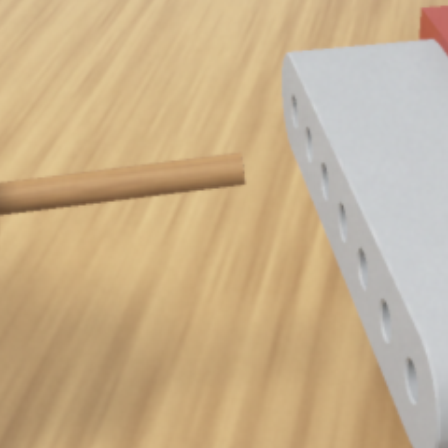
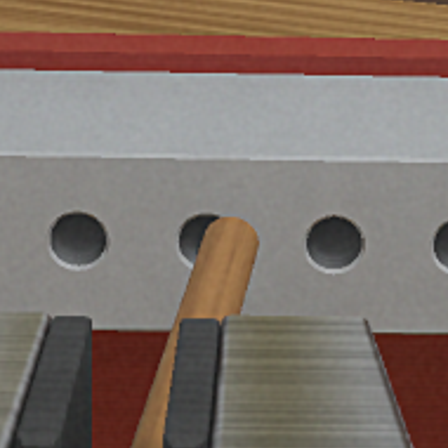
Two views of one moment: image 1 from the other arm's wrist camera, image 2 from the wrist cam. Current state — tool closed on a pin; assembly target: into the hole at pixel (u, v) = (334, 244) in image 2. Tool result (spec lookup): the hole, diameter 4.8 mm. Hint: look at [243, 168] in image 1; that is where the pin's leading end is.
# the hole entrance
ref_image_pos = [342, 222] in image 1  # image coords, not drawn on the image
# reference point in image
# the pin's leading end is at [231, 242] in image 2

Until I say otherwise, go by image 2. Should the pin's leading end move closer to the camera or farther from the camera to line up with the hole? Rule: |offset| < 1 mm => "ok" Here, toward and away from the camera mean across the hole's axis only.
farther

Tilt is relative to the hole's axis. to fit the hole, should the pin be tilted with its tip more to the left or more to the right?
left

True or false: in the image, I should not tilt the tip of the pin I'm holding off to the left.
False

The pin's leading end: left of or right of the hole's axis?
left

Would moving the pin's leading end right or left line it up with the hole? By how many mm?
right, 8 mm

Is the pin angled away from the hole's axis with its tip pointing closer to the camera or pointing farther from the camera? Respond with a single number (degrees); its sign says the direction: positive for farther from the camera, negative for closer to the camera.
-5

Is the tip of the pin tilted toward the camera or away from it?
toward
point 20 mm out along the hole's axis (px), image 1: [195, 239]
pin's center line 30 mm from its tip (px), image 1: [24, 196]
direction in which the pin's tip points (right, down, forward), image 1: [0.99, -0.13, 0.01]
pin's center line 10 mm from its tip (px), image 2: [212, 304]
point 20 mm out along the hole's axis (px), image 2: [339, 346]
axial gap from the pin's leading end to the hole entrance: 12 mm
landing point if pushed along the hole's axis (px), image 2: [236, 188]
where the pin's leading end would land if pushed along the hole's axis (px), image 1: [329, 159]
